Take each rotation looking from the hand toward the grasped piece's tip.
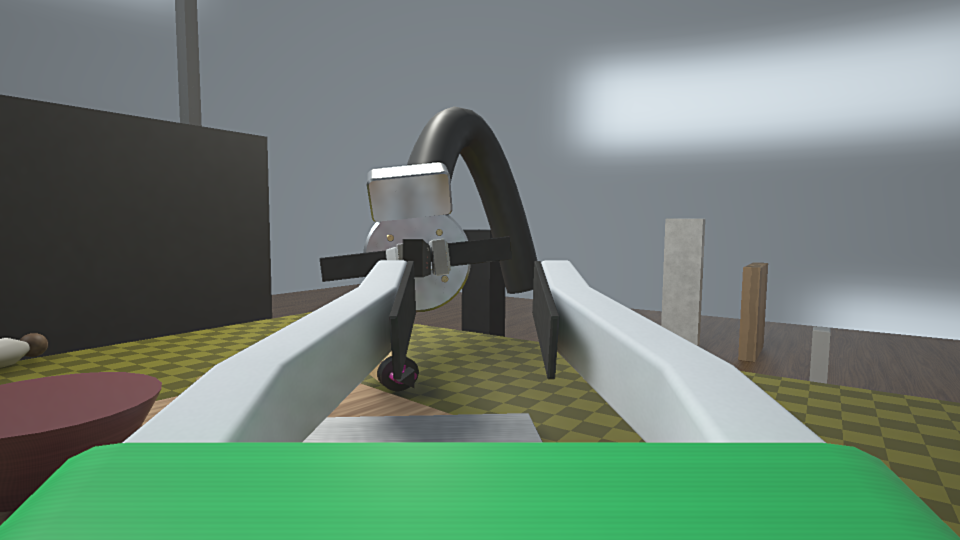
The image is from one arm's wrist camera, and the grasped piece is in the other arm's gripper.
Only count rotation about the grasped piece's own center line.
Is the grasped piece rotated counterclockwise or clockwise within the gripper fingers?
counterclockwise
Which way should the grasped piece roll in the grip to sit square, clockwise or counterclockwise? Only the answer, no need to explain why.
clockwise
